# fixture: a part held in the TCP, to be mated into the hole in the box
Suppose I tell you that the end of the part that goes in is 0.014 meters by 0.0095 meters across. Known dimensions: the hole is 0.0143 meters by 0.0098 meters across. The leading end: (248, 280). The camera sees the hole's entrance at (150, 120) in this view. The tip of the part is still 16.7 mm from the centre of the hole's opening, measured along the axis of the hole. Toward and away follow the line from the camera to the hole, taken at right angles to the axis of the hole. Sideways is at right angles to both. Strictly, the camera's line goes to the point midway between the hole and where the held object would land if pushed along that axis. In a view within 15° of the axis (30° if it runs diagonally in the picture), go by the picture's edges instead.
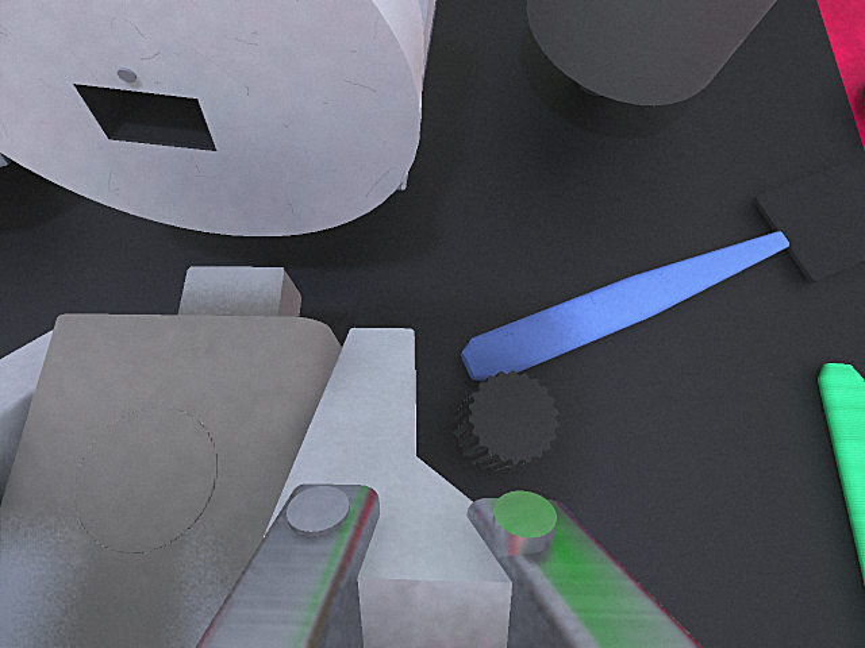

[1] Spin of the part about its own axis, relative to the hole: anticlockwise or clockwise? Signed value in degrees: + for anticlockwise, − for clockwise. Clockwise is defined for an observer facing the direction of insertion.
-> 10
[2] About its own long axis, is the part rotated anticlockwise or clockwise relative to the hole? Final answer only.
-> Anticlockwise
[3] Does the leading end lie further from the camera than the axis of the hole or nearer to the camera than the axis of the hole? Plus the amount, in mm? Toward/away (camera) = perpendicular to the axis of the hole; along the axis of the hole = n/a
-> 8.2 mm further
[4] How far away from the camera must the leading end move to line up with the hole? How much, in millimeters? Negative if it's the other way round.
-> -8.2
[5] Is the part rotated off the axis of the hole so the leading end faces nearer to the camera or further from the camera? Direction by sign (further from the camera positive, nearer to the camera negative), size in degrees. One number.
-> 0
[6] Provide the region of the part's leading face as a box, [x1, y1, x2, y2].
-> [191, 266, 299, 292]
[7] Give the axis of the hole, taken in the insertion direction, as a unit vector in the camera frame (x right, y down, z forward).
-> [0.03, -0.94, 0.35]
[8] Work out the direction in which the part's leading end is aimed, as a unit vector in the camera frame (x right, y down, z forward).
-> [0.03, -0.94, 0.35]
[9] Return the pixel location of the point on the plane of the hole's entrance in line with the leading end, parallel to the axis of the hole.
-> (263, 187)
